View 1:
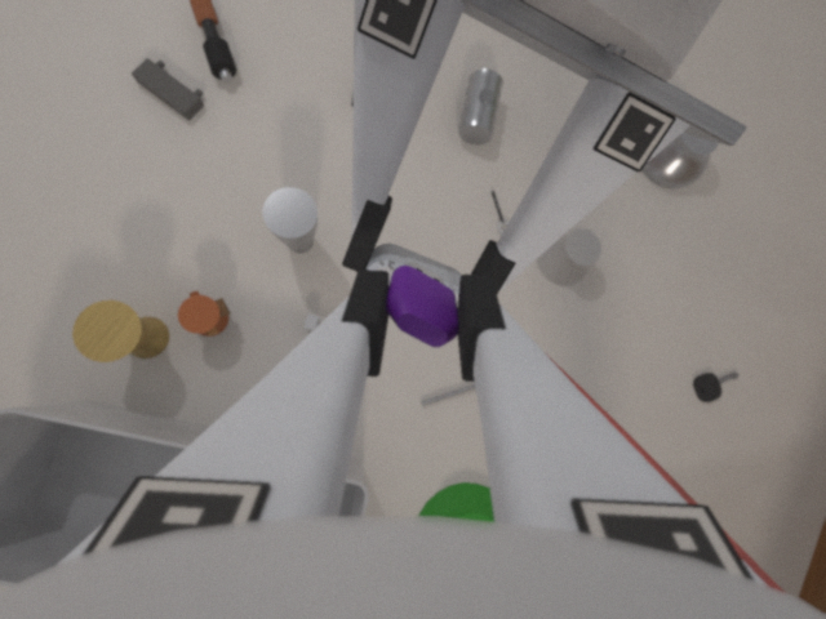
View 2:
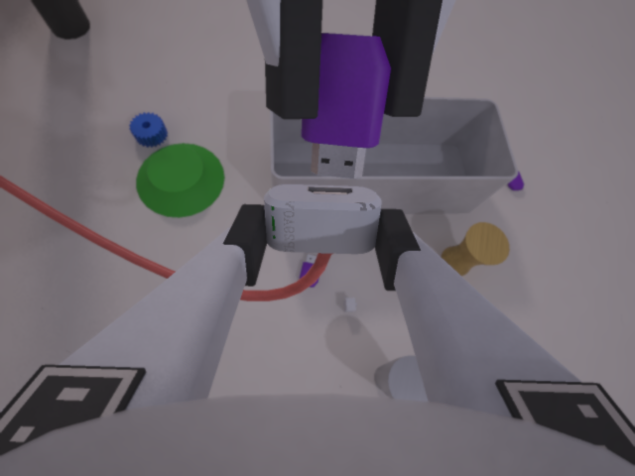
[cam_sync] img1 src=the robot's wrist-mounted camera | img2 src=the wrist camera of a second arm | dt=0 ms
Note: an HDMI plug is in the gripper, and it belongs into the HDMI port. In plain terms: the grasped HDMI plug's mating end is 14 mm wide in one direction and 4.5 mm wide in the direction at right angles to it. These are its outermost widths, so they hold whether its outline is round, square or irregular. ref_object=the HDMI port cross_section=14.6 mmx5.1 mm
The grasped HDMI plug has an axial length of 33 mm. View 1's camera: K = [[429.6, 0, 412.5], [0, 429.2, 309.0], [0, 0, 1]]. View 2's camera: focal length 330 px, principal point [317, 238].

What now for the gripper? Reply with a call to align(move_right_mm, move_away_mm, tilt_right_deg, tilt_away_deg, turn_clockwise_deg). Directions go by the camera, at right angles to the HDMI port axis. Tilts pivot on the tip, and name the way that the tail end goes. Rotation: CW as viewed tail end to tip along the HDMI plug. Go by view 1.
align(-5.4, 14.3, 2, 0, -7)
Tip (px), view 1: [424, 275]
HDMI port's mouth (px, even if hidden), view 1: [407, 299]
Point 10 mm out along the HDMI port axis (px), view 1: [407, 313]
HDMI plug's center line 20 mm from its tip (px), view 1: [423, 305]
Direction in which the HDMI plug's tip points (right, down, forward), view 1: [0.04, -0.48, 0.88]
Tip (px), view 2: [336, 174]
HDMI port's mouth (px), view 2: [330, 190]
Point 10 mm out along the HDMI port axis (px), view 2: [331, 161]
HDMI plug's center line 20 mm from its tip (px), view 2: [343, 96]
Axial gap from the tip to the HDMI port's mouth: 11.6 mm
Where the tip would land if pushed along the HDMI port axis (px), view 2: [334, 212]
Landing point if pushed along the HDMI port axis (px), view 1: [423, 260]
